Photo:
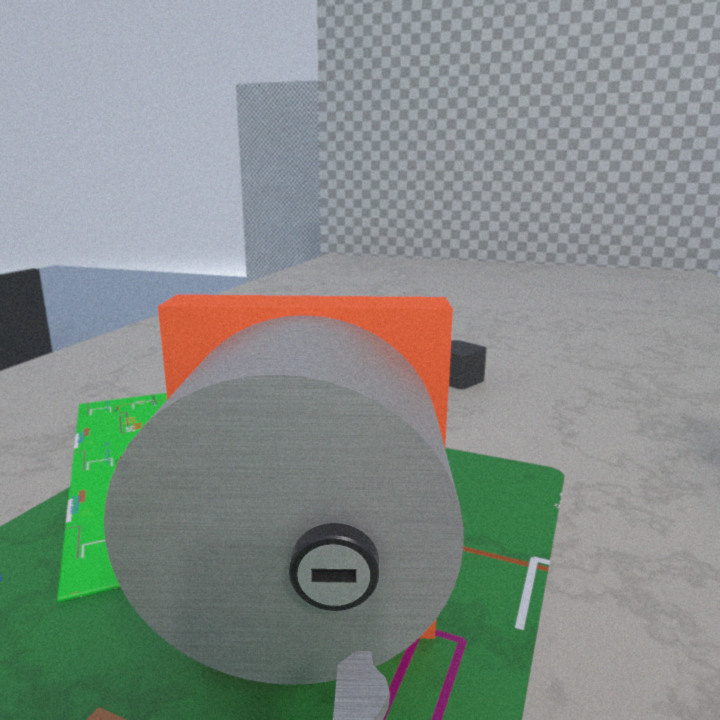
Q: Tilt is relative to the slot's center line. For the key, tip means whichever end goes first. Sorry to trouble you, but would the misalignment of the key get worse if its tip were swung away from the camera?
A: Yes
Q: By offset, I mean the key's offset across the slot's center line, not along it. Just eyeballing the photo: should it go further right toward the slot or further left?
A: It should go further left.
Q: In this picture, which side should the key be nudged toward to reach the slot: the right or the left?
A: It should be nudged toward the left.
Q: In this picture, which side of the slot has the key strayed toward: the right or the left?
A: It has strayed toward the right.
